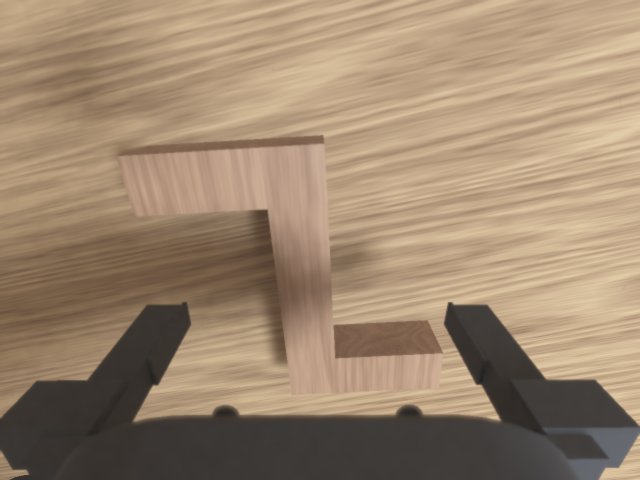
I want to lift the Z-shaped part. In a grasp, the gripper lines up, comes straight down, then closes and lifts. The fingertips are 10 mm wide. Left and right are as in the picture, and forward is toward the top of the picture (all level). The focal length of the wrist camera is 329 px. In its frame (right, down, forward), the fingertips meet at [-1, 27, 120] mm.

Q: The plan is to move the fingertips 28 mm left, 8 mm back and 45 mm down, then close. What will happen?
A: It's held firmly, and lifts cleanly.

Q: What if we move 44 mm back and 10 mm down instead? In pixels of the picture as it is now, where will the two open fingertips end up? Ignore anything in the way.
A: [214, 378] and [421, 378]

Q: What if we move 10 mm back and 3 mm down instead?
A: [196, 327] and [438, 327]

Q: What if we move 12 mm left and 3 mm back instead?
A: [157, 320] and [410, 320]

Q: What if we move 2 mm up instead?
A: [187, 315] and [447, 315]

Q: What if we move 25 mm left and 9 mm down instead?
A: [133, 298] and [373, 298]

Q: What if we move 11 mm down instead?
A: [199, 296] and [435, 296]

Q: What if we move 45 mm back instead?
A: [207, 400] and [428, 400]
